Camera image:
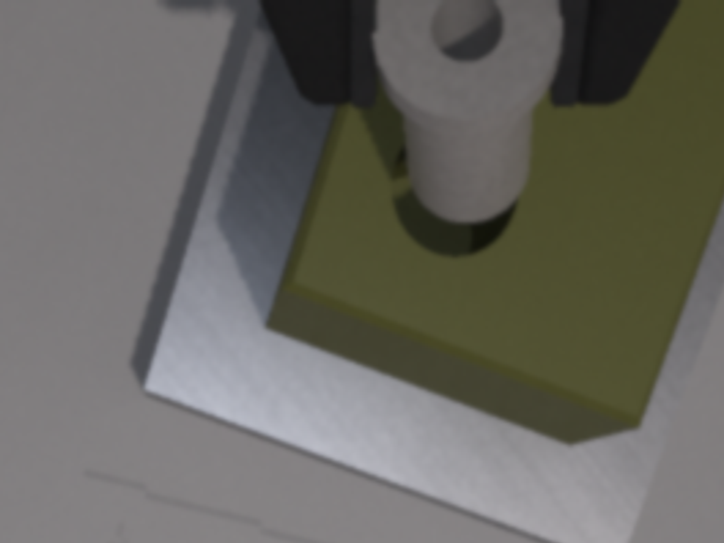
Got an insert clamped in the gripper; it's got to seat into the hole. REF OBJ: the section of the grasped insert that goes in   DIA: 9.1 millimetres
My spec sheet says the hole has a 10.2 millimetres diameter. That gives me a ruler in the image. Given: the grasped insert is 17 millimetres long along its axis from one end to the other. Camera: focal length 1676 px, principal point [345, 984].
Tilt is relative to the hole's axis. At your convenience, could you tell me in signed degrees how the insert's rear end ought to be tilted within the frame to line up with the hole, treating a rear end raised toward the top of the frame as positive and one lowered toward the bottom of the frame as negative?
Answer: -17°
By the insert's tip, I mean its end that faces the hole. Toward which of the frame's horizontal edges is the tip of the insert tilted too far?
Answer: Toward the bottom edge
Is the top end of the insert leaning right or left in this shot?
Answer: Left.
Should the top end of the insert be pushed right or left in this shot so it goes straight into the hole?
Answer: Right.
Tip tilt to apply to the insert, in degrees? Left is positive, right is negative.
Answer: +10°
